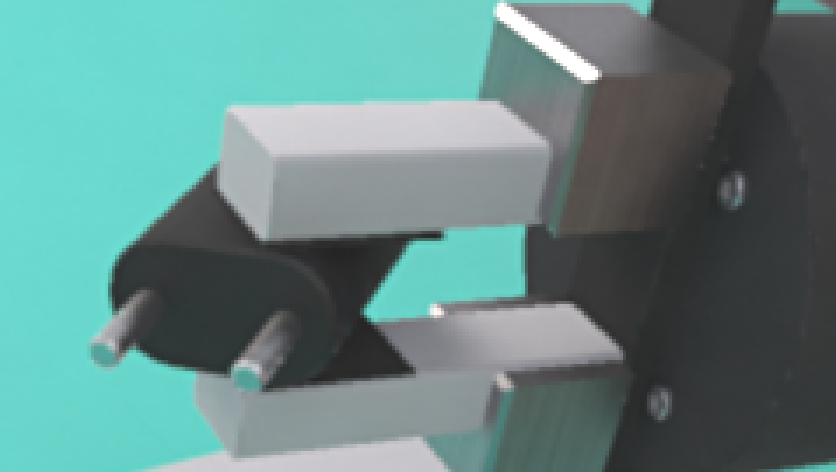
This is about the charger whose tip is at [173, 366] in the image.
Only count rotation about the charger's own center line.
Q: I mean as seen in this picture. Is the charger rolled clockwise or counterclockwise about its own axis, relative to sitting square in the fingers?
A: counterclockwise
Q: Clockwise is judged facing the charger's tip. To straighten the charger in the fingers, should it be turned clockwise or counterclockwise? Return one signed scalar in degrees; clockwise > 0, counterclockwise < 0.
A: 8
